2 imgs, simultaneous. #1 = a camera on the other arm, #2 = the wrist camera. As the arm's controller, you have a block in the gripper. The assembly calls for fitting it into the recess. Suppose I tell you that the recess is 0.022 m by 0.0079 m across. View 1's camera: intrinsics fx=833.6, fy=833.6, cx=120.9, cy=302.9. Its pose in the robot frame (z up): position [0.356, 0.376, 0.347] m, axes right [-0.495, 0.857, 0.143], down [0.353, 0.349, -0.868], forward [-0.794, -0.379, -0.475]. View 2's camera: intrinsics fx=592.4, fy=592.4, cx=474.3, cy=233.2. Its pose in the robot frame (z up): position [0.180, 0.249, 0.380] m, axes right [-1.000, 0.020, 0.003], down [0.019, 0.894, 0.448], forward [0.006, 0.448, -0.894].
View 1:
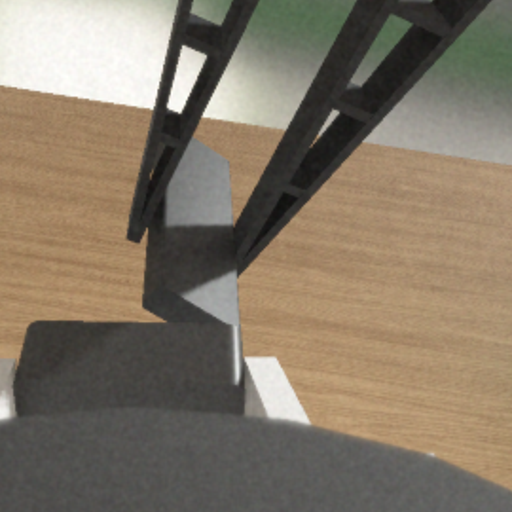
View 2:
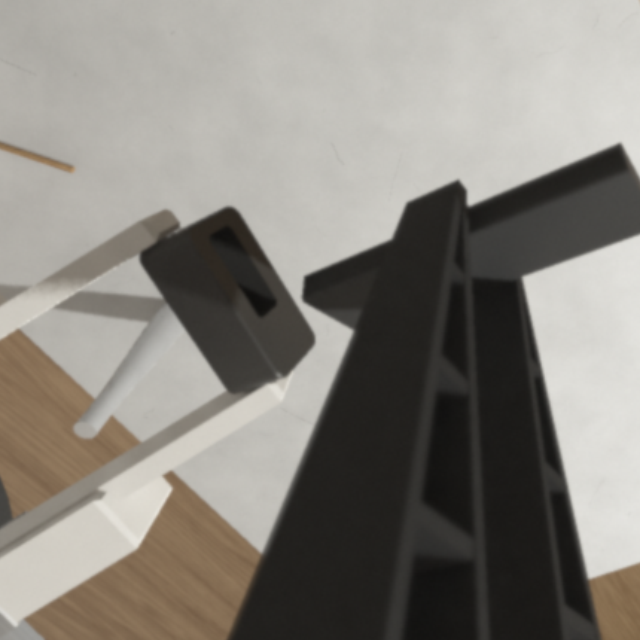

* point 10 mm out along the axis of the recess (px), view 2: (276, 257)
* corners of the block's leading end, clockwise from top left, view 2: (303, 273), (364, 310), (363, 335), (301, 301)
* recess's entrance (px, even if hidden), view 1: (106, 353)
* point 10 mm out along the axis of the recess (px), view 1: (110, 319)

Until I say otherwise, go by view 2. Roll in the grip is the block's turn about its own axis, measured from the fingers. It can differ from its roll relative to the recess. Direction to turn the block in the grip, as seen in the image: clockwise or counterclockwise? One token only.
clockwise
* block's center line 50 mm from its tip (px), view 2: (529, 230)
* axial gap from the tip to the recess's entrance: 14.2 mm

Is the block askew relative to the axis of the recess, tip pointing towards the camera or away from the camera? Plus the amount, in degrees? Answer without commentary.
towards, 1°
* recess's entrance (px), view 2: (244, 271)
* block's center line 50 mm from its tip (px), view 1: (192, 194)
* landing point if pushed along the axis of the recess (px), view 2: (288, 323)
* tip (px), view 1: (191, 319)

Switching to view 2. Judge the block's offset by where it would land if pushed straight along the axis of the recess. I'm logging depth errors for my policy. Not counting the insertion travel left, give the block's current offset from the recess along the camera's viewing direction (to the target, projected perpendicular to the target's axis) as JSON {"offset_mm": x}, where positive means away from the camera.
{"offset_mm": 6.9}

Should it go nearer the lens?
Yes
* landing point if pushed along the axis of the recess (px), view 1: (191, 367)

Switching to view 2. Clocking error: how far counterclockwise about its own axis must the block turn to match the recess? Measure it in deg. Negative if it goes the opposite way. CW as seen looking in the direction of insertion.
-36
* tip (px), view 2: (334, 306)
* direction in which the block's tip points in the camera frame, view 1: [-0.07, 0.62, -0.79]

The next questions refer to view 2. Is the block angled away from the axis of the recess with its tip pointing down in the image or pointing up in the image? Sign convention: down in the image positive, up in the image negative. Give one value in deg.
1
